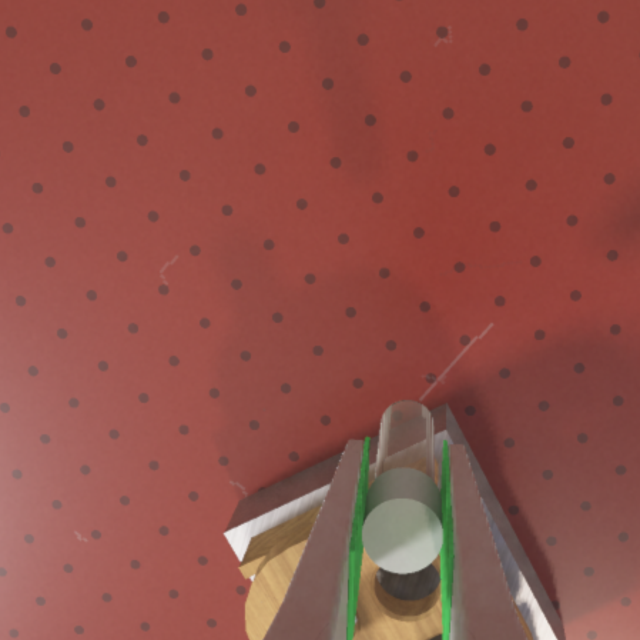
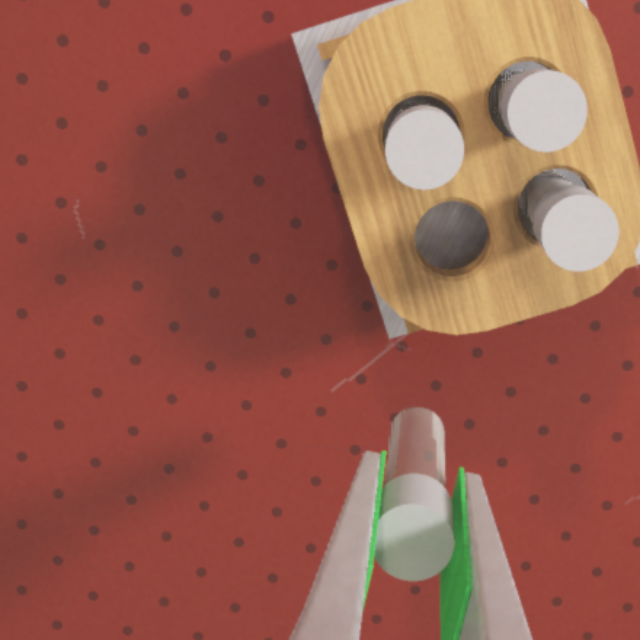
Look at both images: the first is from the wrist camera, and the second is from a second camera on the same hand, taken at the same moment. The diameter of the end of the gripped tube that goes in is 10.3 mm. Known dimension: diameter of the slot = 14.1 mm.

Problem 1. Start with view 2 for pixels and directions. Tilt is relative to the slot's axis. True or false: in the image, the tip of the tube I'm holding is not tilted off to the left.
True
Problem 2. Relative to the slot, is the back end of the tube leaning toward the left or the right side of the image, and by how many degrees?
Toward the left side, 2 degrees
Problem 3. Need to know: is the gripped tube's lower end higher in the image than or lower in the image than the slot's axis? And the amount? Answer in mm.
36.2 mm lower
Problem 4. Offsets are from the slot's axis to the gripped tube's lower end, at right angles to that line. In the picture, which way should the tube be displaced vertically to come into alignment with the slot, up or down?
Up
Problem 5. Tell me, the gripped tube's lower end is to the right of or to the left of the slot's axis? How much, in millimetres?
6.4 mm left
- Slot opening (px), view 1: (407, 587)
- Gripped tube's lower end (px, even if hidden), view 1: (407, 423)
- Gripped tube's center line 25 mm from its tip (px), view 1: (405, 471)
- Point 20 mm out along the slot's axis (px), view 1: (403, 637)
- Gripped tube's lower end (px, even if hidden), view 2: (417, 431)
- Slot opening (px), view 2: (452, 239)
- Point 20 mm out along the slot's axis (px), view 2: (457, 259)
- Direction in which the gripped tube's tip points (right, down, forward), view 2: [0.03, -0.26, 0.96]
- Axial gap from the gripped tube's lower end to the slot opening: 3.1 mm
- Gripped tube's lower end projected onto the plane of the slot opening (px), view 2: (416, 425)
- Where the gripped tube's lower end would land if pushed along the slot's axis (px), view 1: (407, 418)
